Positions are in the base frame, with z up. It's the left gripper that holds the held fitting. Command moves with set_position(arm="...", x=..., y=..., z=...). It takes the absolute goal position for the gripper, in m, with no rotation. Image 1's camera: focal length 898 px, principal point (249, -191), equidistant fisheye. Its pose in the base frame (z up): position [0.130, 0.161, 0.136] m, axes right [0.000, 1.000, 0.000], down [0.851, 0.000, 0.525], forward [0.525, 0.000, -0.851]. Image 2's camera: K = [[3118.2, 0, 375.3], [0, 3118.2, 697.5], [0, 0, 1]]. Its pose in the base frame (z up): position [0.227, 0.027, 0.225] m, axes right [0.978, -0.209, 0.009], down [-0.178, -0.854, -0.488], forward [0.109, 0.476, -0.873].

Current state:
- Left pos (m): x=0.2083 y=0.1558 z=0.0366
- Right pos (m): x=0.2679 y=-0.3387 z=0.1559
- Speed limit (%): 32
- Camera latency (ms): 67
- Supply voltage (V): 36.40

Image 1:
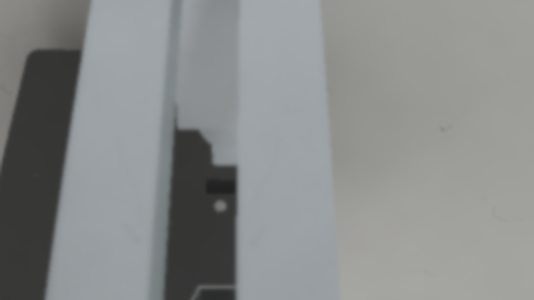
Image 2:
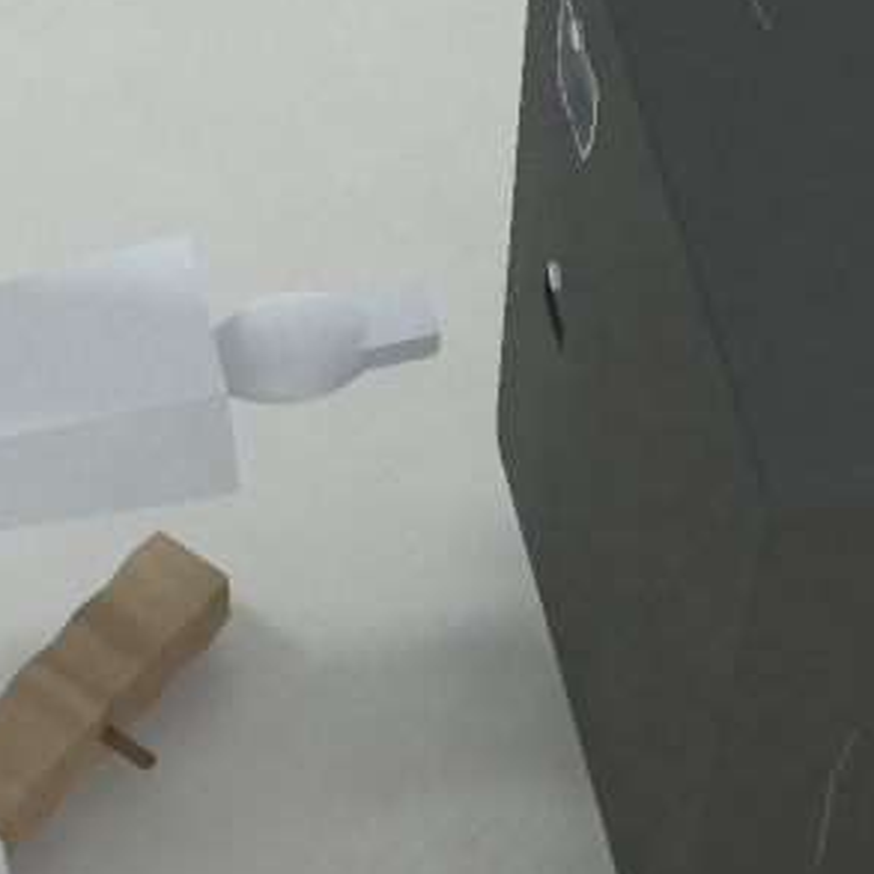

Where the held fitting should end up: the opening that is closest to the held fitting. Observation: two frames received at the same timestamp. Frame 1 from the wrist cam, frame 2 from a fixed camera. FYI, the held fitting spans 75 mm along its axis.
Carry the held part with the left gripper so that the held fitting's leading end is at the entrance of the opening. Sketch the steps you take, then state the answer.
Now at x=0.2083 y=0.1558 z=0.0366
Move by x=0.0087 y=-0.0013 z=0.0000
x: 0.2083 + 0.0087 = 0.2170
y: 0.1558 - 0.0013 = 0.1545
z: 0.0366 + 0.0000 = 0.0366
Final answer: set_position(arm="left", x=0.2170, y=0.1545, z=0.0366)

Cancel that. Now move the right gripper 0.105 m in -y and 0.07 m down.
set_position(arm="right", x=0.2679, y=-0.4437, z=0.0859)
